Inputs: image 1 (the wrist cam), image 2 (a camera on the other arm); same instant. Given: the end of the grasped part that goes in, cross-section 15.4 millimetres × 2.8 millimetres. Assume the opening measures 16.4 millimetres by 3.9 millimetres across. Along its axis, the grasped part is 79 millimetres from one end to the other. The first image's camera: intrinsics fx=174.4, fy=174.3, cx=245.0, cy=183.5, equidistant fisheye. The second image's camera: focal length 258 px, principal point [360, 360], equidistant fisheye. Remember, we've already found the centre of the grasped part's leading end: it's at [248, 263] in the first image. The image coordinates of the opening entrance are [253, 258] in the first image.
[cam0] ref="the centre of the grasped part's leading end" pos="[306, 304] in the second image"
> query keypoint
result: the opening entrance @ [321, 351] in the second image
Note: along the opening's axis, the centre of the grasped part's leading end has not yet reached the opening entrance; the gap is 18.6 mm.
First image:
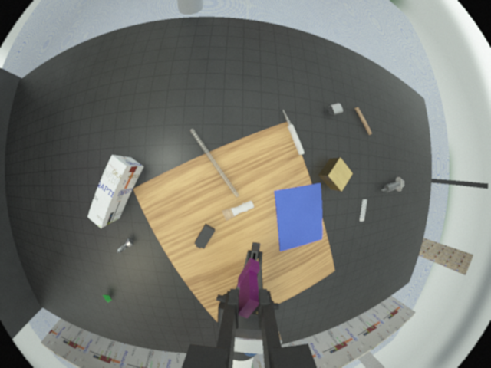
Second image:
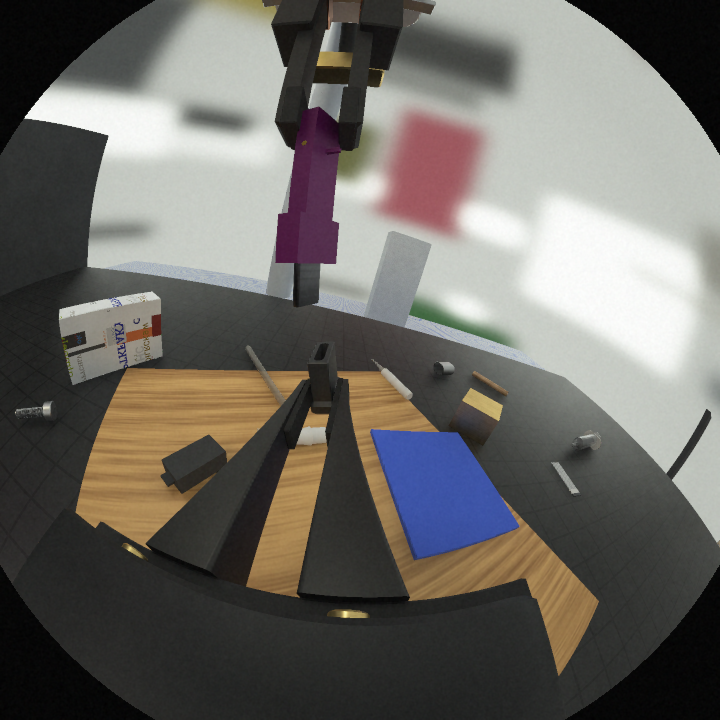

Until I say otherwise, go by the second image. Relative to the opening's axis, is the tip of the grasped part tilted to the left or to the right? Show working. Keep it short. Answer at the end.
Tip at [306, 304]
50 mm back along its center line: [314, 178]
If it were straight, that would be at [296, 176]
The difference has a component of 18.3 px to the right
At about 2.7 px/mm, that's 18.3 / 2.7 = 6.8 mm
Its rear end leans asin(6.8 / 50) = 8° that way, so its tip points to the left
Answer: left

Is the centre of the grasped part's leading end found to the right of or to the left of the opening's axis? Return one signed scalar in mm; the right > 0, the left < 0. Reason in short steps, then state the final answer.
Tip at [306, 304], opening at [321, 351]
Gap along the axis ≈ 18.6 mm
Pushed straight in, it lands at [311, 348]
Its miss has a component of 9.9 px to the left
Scale that way ≈ 2.44 px/mm
Offset = 9.9 / 2.44 = 4.1 mm
Answer: -4.1

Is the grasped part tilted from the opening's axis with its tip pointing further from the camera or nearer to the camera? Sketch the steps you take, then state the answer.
If it were straight, the grasped part would be seen about 77° from end-on
It's seen about 80° from end-on
Its rear end leans 80 - 77 = 3° further from the camera, so its tip points nearer to the camera
Answer: nearer

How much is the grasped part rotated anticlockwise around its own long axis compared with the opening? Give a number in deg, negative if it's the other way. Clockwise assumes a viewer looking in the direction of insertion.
-22

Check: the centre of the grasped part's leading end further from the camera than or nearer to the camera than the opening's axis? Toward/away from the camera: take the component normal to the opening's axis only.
further

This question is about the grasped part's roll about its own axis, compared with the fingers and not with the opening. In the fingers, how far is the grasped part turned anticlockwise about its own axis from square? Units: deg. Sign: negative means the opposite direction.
-28
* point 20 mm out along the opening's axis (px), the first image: [252, 266]
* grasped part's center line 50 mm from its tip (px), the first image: [248, 287]
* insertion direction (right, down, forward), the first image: [0.14, -0.09, 0.99]
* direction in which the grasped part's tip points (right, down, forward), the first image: [0.01, -0.01, 1.00]
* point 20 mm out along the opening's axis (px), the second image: [316, 302]
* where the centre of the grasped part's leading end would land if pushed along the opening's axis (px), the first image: [250, 255]

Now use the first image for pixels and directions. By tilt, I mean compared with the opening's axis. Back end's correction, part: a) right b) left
b

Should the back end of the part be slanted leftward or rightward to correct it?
It should be slanted leftward.

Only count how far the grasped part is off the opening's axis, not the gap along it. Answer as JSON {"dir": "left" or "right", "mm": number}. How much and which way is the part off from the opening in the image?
{"dir": "left", "mm": 5.2}

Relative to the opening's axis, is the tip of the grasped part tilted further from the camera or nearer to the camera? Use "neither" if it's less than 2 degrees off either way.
further
